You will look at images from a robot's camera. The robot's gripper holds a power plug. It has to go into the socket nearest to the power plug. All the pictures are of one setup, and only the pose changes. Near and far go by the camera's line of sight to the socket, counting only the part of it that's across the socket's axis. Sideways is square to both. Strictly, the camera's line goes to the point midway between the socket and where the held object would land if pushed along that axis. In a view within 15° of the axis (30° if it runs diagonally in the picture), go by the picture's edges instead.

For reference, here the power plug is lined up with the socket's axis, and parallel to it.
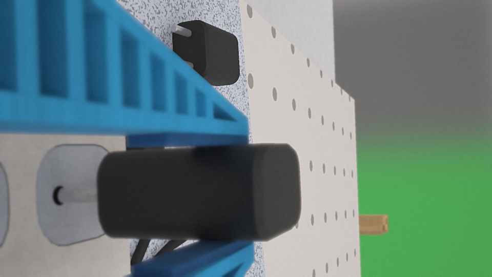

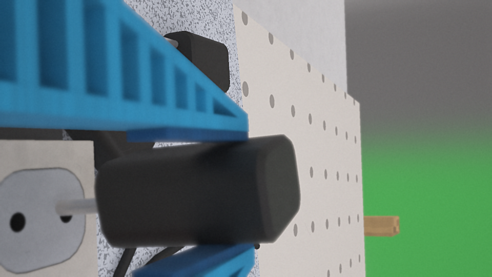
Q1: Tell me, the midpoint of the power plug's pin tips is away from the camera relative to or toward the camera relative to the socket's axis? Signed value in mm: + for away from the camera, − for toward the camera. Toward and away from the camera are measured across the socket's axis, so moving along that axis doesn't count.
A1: 3.9

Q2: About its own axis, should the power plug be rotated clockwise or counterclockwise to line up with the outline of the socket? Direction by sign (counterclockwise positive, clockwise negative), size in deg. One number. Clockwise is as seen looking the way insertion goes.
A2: -10

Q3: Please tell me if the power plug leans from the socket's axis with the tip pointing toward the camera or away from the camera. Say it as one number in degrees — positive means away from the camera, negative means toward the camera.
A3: -4

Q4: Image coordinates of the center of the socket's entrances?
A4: (43, 217)

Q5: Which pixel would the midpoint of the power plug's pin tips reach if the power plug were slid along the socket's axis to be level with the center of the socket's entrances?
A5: (53, 199)

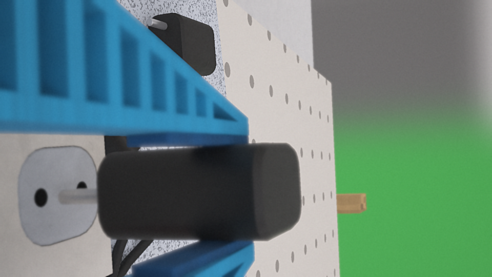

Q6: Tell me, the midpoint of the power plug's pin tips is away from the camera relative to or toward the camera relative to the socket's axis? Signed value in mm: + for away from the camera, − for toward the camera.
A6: -1.9

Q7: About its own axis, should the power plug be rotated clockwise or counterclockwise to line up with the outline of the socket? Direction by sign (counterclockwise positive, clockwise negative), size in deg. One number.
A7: 2

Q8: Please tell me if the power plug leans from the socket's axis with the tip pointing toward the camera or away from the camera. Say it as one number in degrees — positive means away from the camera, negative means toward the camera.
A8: 2

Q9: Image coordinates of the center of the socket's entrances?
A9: (62, 193)

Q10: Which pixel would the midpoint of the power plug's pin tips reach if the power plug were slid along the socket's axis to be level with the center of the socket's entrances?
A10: (58, 194)

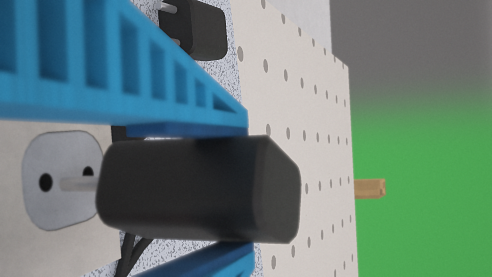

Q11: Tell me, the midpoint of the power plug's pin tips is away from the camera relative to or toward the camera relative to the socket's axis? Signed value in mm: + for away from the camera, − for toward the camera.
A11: -1.1

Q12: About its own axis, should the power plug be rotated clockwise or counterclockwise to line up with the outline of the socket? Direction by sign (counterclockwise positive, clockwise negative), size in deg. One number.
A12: 23

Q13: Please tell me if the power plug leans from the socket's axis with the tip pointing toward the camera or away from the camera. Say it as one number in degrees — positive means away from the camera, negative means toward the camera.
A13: 0

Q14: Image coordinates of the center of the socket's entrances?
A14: (68, 178)

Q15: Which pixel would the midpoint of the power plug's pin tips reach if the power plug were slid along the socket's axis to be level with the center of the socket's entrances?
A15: (65, 192)

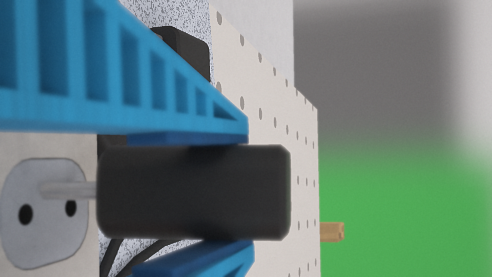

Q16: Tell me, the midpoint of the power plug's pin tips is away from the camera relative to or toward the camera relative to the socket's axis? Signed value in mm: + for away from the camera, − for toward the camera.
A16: 0.1

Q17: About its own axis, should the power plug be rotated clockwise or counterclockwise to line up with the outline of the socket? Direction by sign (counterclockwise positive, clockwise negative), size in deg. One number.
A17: 1

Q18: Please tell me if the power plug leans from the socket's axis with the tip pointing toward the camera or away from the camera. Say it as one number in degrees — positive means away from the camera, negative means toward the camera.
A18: -11

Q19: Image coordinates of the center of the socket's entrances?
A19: (49, 210)

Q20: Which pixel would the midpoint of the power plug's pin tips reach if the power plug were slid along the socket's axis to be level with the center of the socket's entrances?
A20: (50, 189)

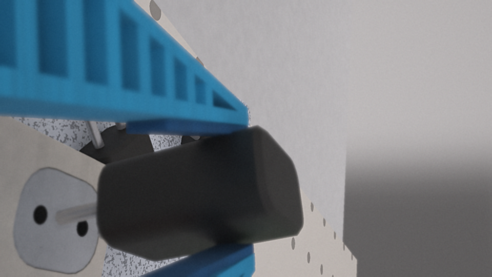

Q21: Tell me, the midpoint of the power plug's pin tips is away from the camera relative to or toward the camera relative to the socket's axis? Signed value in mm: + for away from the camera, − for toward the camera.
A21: -1.7

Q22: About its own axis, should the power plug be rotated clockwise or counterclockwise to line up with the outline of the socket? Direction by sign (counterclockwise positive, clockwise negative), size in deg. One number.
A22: 2

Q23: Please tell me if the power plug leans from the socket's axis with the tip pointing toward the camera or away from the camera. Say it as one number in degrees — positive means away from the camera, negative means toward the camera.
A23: -2

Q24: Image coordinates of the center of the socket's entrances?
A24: (62, 221)

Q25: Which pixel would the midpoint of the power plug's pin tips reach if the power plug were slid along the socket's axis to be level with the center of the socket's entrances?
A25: (58, 225)

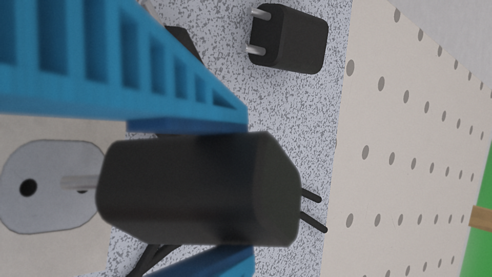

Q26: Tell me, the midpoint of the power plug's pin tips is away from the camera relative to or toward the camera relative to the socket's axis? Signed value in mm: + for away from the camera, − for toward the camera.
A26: 2.3

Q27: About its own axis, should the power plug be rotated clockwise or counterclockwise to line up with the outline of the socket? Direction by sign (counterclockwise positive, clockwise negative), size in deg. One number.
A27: 25

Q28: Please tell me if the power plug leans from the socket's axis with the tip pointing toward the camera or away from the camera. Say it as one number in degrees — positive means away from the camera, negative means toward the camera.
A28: -9

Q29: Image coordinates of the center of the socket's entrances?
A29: (57, 186)

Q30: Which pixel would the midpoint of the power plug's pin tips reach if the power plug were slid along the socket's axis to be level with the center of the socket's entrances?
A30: (64, 185)

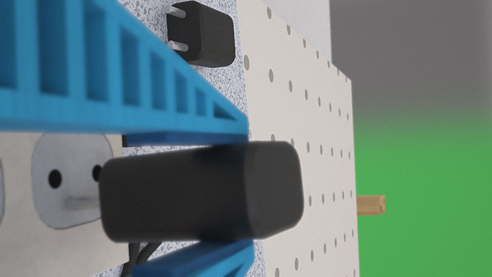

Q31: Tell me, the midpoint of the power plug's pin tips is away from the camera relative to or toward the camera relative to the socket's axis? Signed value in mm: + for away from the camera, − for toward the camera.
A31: 5.6

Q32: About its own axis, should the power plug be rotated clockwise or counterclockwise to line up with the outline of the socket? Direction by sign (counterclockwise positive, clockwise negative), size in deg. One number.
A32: 2

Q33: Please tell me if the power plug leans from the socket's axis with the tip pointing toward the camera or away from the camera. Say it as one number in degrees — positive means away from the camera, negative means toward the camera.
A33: 5

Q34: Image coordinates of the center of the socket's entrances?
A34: (77, 176)

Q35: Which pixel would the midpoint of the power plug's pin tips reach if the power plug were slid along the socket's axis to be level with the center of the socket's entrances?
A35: (89, 200)
